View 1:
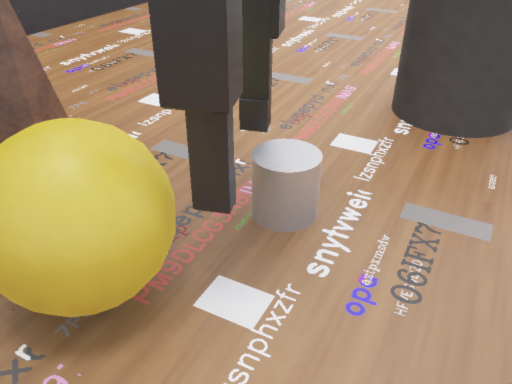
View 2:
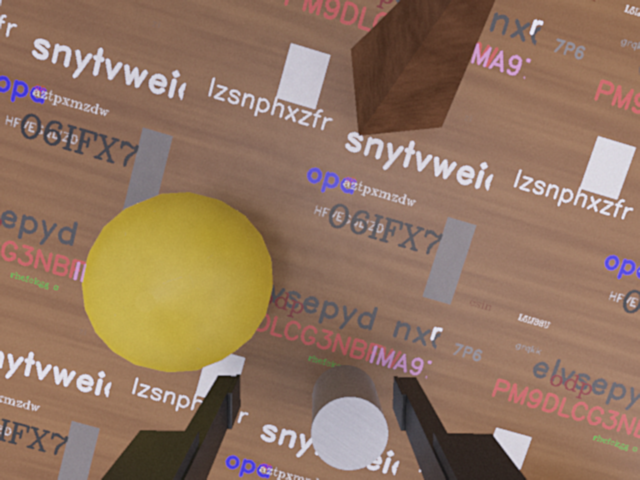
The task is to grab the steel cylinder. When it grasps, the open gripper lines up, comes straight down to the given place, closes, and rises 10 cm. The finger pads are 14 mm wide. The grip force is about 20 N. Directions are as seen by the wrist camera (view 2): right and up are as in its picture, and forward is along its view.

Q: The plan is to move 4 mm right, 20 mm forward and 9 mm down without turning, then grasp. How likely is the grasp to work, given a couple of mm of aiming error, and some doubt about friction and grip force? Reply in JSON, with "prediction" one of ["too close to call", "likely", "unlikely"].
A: {"prediction": "likely"}

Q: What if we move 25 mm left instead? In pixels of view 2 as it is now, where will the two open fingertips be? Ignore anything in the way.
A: [181, 390] and [333, 391]
